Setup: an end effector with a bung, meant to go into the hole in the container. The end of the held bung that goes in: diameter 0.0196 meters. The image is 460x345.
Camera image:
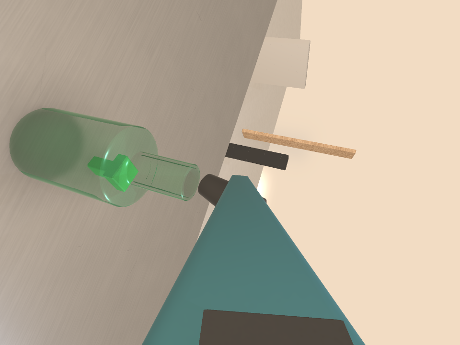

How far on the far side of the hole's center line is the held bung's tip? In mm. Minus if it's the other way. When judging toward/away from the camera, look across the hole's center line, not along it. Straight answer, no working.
3.3

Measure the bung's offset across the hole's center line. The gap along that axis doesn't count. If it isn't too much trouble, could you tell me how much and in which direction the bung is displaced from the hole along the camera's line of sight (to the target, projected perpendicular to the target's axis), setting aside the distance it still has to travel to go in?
3.3 mm away from the camera

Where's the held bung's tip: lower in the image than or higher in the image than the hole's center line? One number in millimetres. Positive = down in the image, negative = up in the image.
-1.6

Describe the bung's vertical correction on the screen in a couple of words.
Move it down

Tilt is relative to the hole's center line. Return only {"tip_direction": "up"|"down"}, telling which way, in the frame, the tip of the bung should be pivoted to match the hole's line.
{"tip_direction": "down"}

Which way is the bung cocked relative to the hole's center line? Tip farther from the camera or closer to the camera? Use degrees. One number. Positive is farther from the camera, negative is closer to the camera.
11.2

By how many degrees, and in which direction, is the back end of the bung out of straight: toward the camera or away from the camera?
11.2°, toward the camera
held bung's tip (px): x=206, y=184
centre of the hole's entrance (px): x=191, y=182
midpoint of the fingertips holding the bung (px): x=237, y=196
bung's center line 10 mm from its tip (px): x=217, y=191
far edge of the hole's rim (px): x=197, y=184
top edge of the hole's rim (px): x=195, y=168
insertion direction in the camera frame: [-0.93, -0.23, 0.29]
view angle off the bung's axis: 58.2°
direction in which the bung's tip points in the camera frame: [-0.78, -0.41, 0.47]
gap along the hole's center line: 9.0 mm
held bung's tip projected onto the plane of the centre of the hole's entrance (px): x=194, y=181
